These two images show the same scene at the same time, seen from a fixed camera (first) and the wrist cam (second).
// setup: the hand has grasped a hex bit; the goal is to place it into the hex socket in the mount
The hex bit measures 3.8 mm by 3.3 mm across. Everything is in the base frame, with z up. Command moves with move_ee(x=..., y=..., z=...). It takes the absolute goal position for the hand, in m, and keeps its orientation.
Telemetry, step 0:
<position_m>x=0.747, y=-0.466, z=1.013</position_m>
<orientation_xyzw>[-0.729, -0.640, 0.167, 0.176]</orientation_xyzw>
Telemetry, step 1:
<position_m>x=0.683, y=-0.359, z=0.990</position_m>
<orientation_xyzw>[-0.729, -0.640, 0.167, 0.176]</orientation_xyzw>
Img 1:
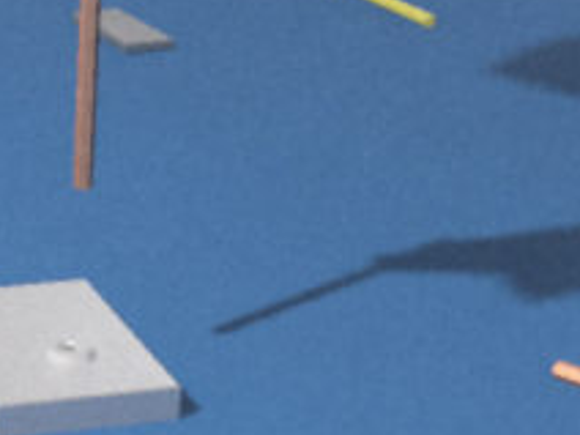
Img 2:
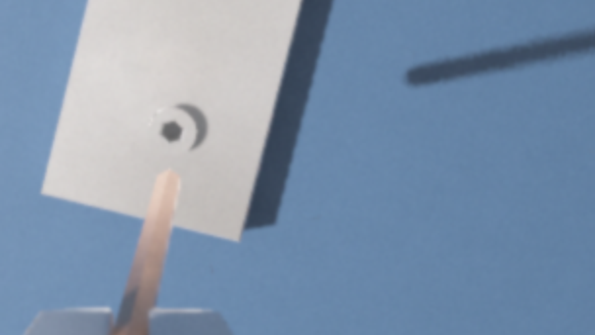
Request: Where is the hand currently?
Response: x=0.683, y=-0.359, z=0.990

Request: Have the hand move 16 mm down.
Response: move_ee(x=0.683, y=-0.359, z=0.974)

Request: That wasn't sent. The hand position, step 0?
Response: x=0.747, y=-0.466, z=1.013
